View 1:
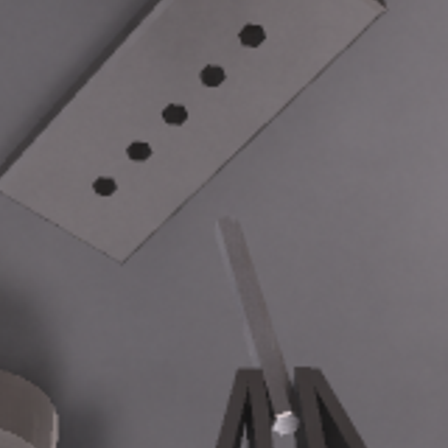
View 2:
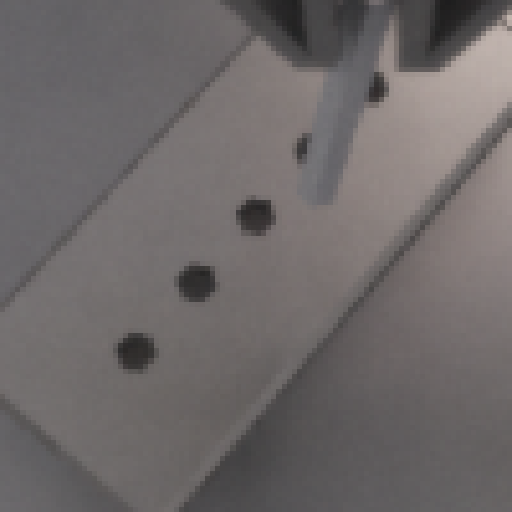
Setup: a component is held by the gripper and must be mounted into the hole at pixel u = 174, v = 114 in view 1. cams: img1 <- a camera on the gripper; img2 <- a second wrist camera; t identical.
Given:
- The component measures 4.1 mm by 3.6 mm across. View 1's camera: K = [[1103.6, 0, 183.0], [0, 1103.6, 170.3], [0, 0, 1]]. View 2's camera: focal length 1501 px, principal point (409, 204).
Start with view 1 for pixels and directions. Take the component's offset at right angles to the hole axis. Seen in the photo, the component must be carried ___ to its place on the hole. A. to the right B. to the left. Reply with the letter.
B
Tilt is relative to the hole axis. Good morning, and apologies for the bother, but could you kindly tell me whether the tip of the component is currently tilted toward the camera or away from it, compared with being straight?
Away
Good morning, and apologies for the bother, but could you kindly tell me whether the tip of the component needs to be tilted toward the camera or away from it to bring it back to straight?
Toward
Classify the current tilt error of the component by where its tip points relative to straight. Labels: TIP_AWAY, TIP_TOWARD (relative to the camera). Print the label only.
TIP_AWAY
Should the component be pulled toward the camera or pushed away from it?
pulled
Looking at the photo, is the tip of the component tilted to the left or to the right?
To the left.
